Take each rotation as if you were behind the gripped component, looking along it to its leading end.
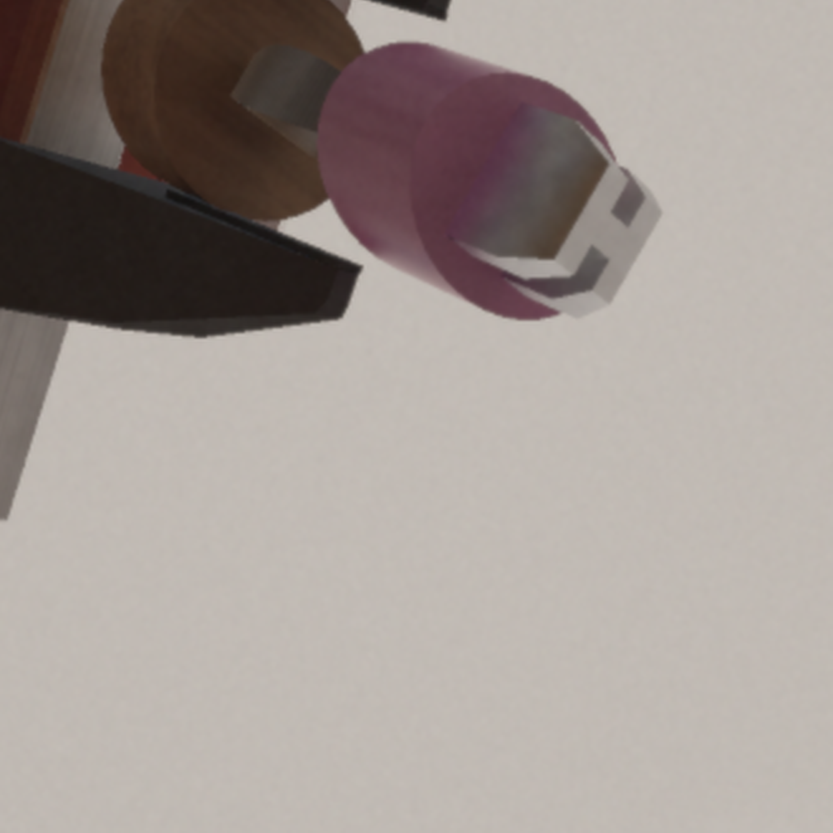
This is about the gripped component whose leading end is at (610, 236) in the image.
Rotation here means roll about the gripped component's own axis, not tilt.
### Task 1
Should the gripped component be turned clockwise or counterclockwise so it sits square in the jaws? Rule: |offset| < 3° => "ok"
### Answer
Clockwise
